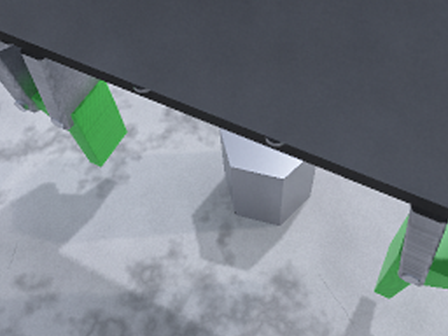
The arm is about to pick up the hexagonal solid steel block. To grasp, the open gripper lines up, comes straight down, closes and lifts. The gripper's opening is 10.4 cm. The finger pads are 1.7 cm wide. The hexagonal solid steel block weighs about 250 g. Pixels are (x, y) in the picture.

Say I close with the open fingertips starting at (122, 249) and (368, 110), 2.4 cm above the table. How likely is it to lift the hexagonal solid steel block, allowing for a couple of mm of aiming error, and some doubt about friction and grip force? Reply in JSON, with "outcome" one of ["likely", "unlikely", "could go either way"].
{"outcome": "likely"}
